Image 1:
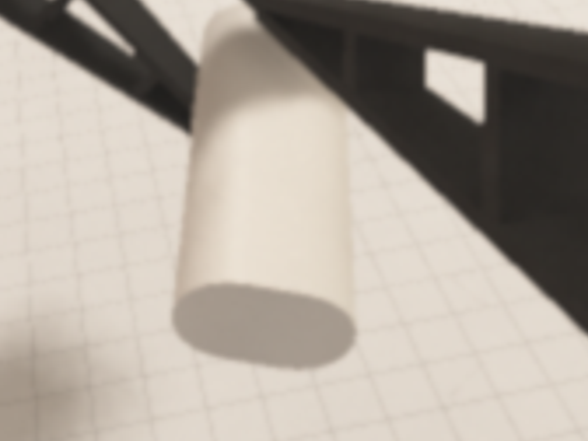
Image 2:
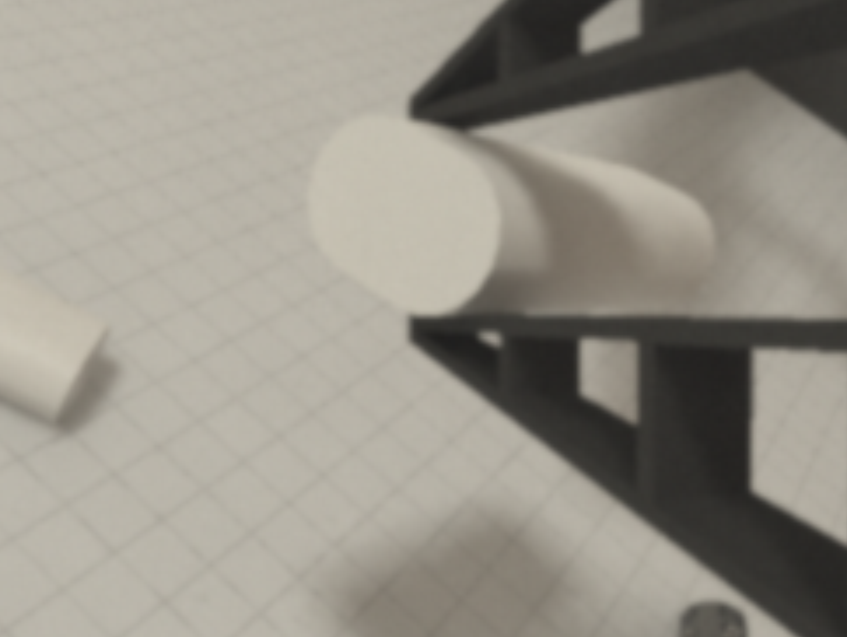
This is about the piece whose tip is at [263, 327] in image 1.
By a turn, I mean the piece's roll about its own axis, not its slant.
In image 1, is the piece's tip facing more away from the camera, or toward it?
Toward
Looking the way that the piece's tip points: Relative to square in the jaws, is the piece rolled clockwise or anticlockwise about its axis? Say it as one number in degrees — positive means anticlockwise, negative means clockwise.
-27.6
